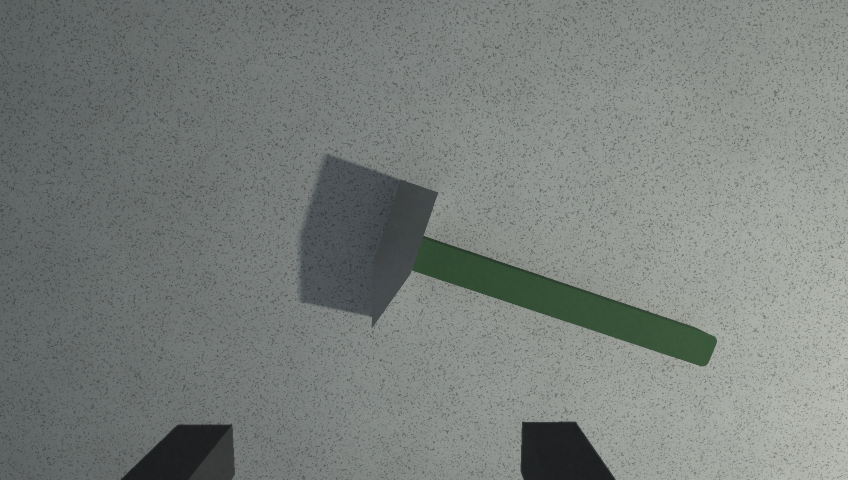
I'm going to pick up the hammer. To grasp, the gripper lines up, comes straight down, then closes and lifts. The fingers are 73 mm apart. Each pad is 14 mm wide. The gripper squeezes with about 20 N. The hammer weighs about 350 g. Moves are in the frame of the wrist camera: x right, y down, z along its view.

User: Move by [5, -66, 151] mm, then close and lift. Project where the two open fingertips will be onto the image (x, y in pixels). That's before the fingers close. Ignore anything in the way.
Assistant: [353, 217] and [472, 217]

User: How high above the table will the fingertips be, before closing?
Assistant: 14 mm

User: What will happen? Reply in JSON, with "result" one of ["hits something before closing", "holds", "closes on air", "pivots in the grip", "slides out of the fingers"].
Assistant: {"result": "holds"}

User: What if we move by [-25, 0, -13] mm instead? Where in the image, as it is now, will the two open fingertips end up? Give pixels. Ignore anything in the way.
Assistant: [100, 475] and [425, 471]

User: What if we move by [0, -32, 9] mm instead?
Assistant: [250, 315] and [512, 314]

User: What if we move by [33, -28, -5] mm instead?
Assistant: [360, 341] and [656, 339]

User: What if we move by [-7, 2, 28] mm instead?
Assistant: [252, 410] and [478, 409]

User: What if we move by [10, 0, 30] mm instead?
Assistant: [308, 401] and [530, 400]
